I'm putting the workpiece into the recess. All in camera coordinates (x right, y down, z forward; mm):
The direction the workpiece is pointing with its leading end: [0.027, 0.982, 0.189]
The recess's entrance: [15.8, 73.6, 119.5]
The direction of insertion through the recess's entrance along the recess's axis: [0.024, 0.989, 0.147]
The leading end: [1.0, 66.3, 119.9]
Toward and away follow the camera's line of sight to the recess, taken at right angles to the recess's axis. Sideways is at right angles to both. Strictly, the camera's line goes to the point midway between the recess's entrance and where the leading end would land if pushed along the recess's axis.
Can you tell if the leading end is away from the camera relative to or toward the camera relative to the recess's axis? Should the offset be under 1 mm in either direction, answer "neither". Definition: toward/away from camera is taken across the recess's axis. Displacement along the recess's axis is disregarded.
neither
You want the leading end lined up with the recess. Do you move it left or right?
right
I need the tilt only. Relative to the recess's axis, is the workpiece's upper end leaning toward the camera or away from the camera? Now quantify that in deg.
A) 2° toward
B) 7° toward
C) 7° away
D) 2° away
A
